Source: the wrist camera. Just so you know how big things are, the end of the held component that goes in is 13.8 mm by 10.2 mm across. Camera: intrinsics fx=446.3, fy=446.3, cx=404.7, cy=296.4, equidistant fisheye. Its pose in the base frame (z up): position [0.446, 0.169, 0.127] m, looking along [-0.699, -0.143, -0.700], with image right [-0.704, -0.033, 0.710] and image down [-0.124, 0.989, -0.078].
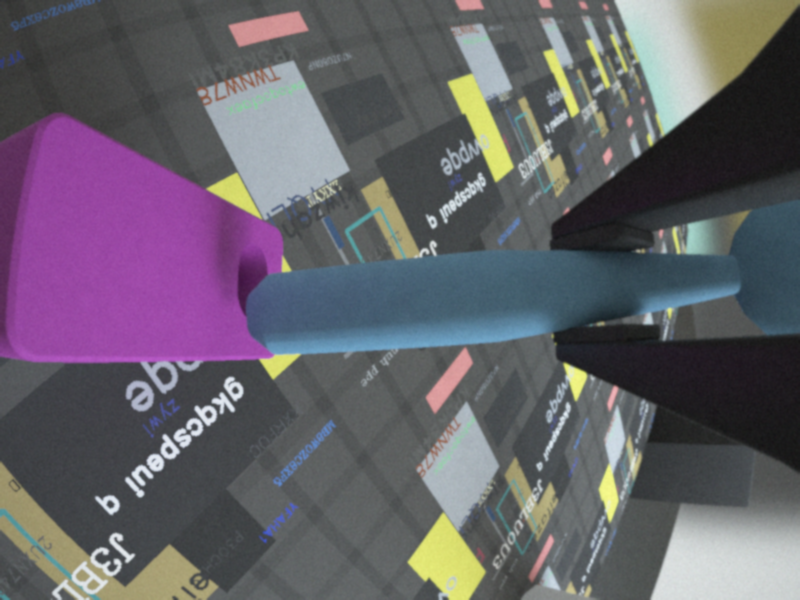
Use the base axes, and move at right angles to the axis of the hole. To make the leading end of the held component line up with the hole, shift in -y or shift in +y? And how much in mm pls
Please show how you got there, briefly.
Move down in the image ≈ -6.2 mm, along [-0.15, 0.99, -0.07]
Move away from the camera ≈ 9.3 mm, along [-0.82, -0.16, -0.54]
y: -6.2 × 0.99 + 9.3 × -0.16 = -7.6 mm
Final answer: -y, 7.6 mm

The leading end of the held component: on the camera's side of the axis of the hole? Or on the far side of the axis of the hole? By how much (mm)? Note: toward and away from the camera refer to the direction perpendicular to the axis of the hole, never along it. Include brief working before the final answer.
Leading end at (255, 315), hole at (253, 281)
Gap along the axis ≈ 5.8 mm
Pushed straight in, it lands at (228, 315)
Its miss has a component of 26.2 px towards the camera
Scale that way ≈ 2.82 px/mm
Offset = 26.2 / 2.82 = 9.3 mm
Final answer: camera's side, 9.3 mm

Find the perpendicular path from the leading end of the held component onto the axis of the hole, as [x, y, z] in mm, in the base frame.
[-6.8, -7.6, -4.6]

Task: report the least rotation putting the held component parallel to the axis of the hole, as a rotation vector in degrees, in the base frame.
[-3, 0, -2]

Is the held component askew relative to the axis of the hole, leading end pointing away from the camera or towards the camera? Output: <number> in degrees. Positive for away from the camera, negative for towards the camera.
0

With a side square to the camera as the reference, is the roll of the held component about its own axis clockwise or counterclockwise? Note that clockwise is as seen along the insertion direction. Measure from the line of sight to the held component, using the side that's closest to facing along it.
clockwise

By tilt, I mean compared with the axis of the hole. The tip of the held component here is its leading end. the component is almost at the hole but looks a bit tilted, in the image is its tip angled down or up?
its tip is angled down.

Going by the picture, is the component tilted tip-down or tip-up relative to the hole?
tip-down

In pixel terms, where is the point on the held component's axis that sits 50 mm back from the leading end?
(559, 290)

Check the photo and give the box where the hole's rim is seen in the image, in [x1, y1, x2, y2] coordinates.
[237, 243, 267, 319]

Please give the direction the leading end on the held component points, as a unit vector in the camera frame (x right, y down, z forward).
[-0.98, 0.08, 0.19]

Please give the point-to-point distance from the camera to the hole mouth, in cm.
8.9 cm

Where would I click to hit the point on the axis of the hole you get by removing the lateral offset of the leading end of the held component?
(279, 280)
